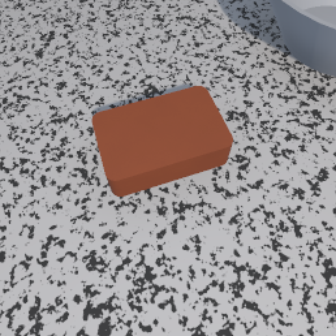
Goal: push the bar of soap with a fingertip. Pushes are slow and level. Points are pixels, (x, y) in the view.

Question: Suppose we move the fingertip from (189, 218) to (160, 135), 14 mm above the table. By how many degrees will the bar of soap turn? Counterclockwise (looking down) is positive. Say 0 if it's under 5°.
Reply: 0
